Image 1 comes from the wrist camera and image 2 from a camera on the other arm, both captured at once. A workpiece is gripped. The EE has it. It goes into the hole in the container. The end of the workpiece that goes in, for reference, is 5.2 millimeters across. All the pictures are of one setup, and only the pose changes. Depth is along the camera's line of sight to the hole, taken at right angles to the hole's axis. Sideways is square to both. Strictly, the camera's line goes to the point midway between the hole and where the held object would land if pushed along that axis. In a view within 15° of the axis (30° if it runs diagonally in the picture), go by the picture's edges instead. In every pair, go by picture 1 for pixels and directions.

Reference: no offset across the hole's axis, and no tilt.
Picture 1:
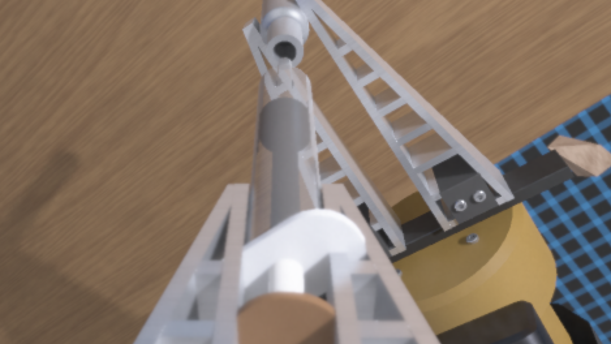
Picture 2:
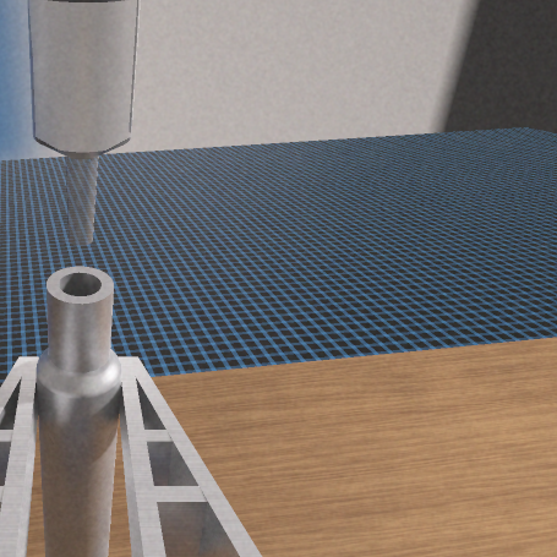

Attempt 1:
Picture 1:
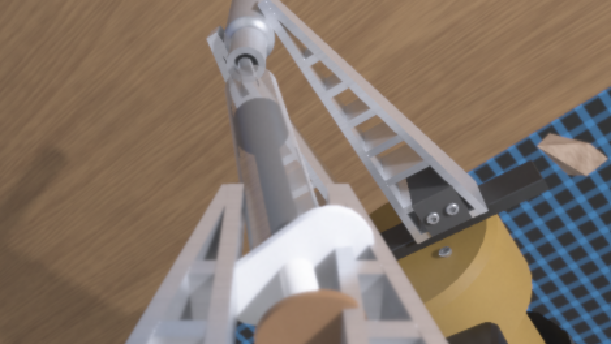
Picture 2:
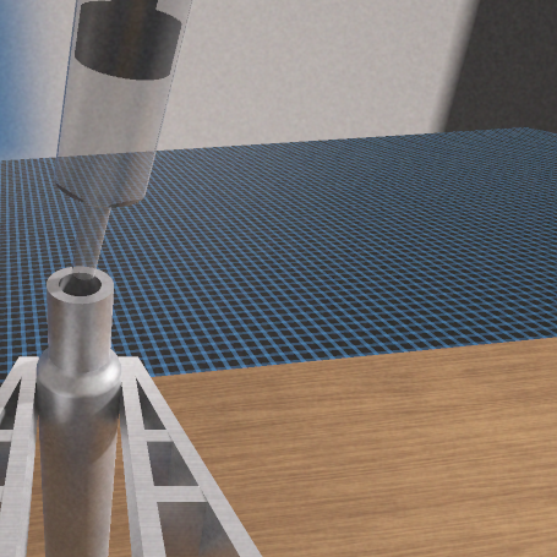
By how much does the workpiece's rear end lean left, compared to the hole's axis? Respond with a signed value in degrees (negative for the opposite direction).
-9

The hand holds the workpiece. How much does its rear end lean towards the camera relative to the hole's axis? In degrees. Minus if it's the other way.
+2

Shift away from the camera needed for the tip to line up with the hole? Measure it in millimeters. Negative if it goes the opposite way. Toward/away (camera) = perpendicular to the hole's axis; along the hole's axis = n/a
+1
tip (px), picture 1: (245, 63)
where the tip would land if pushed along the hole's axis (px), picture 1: (245, 61)

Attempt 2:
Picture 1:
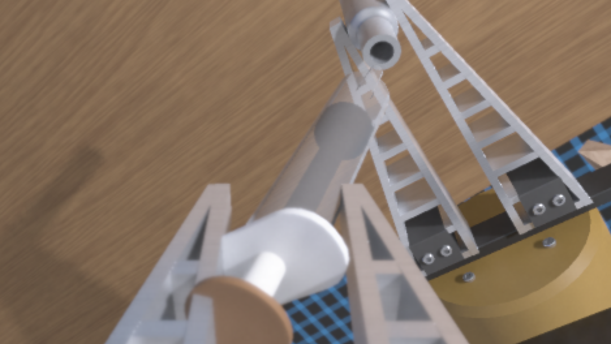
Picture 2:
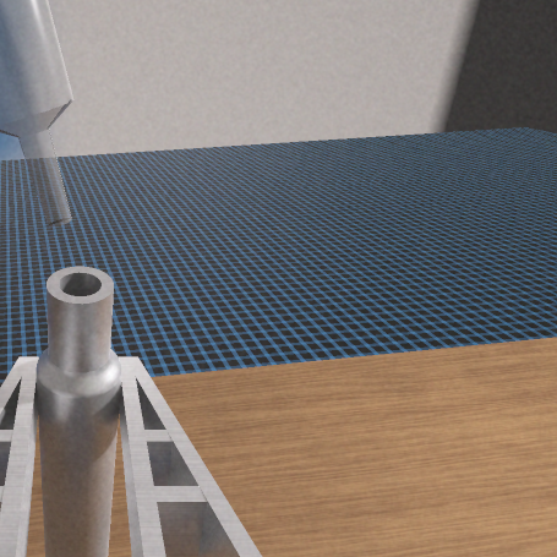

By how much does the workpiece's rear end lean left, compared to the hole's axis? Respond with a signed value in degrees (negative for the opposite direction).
+18

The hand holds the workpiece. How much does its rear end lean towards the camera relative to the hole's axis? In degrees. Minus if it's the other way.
+8
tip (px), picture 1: (376, 71)
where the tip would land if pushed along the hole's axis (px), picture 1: (371, 56)
